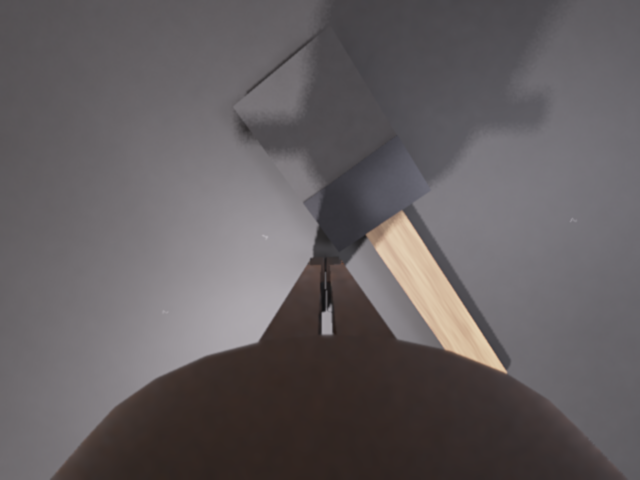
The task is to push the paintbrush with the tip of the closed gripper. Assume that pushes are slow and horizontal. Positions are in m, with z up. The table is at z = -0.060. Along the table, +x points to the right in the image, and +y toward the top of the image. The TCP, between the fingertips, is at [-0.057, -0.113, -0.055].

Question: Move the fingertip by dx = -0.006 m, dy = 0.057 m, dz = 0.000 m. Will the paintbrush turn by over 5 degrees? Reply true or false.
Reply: true

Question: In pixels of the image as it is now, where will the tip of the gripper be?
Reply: [311, 141]

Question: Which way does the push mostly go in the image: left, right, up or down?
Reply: up

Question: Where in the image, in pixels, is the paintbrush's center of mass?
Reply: [383, 224]

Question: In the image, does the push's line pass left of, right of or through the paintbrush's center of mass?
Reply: Left of it
